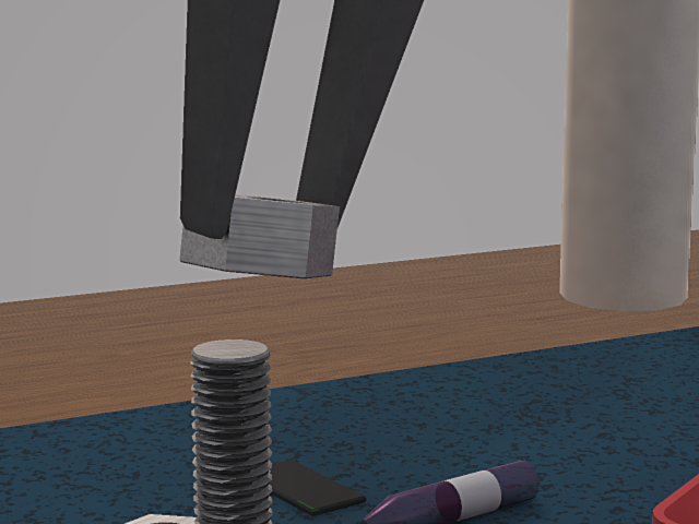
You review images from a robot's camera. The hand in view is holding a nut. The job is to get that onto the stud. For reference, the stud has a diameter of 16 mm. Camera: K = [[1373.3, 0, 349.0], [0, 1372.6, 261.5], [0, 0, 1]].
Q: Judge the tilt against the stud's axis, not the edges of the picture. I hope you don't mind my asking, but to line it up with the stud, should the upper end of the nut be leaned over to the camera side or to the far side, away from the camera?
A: Camera side
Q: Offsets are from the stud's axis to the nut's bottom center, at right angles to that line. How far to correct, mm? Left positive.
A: 5.3 mm
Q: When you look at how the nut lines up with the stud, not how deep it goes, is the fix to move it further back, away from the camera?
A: Yes
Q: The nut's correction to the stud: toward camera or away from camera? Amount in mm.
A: Away from camera, 4.6 mm.
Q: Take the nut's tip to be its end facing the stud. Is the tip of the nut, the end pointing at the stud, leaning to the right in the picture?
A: No
